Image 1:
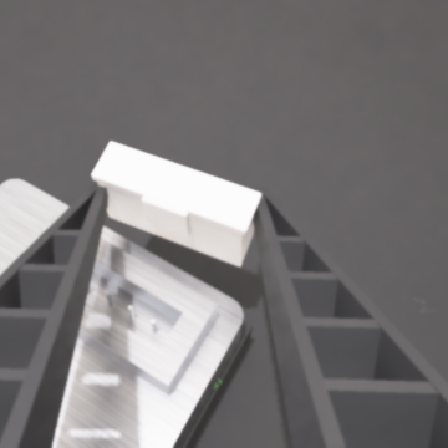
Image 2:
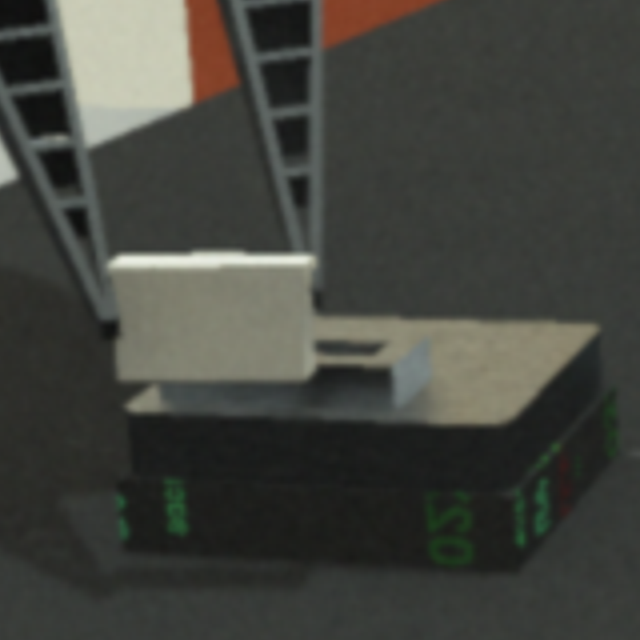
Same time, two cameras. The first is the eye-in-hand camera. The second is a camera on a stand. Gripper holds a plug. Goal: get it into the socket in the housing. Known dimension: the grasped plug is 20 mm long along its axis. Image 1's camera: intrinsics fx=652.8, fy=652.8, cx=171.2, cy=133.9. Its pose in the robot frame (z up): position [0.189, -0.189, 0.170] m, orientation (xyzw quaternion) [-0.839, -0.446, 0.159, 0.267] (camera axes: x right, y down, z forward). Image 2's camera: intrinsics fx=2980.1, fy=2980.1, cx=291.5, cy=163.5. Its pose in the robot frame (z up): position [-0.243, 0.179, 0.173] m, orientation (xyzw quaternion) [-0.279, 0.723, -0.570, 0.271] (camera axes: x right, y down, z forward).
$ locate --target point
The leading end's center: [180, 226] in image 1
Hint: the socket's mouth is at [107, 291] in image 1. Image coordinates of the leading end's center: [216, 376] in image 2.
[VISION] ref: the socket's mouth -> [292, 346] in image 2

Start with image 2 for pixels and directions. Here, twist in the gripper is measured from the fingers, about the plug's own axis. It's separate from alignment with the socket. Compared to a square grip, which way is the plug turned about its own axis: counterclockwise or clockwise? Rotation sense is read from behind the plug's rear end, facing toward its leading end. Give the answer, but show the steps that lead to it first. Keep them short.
Across its leading end, its midline runs from [124, 376] to [310, 377]
Square in the fingers, that would run from [121, 384] to [311, 369]
So it's rolled about 22° clockwise
Final answer: Clockwise
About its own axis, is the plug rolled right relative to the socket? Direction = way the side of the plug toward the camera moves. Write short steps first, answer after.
Across its leading end, its midline runs from [124, 376] to [310, 377]
Matched to the socket, that would run from [129, 373] to [306, 380]
So it's rolled about 8° right
Final answer: Yes
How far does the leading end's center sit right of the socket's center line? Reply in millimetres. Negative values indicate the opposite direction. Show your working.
Leading end at [216, 376], socket at [292, 346]
Gap along the axis ≈ 0.6 mm
Pushed straight in, it lands at [217, 380]
Its miss has a component of 77.9 px left
Scale that way ≈ 5.72 px/mm
Offset = 77.9 / 5.72 = 13.6 mm
Final answer: -13.6
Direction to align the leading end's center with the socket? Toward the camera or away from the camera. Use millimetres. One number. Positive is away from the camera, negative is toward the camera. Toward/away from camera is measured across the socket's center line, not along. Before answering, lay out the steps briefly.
Image 2: leading end at [216, 376], socket at [292, 346]
Image 1: leading end at [180, 226], socket at [107, 291]
Let g be the gap along the axis, d the offset away from image 2's camera, and s the offset to the right in image 2
s ≈ -13.6 mm
In image 2 it looks -4.2 mm out along the axis: 0.97 g + 0.26 d = -4.2
In image 1 it looks 9.3 mm out along the axis: 0.4 g - 0.82 d + 0.41 s = 9.3
Solving: g = 0.5 mm, d = -17.9 mm
Final answer: 17.9
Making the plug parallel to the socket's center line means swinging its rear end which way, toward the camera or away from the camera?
Toward
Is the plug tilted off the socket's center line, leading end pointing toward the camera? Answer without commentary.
Yes
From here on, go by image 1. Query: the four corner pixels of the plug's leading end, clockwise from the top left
[125, 188], [253, 234], [240, 267], [109, 217]
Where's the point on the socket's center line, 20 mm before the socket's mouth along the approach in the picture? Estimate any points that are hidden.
[96, 250]
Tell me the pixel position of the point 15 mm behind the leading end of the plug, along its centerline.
[176, 196]
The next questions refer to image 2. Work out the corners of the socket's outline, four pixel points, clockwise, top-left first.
[195, 351], [215, 337], [390, 342], [373, 356]
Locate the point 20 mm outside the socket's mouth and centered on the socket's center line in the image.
[284, 237]
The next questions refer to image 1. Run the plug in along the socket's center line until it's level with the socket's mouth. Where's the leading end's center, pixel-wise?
[180, 227]
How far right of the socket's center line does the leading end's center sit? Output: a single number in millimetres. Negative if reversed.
18.5
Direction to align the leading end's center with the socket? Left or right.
Left
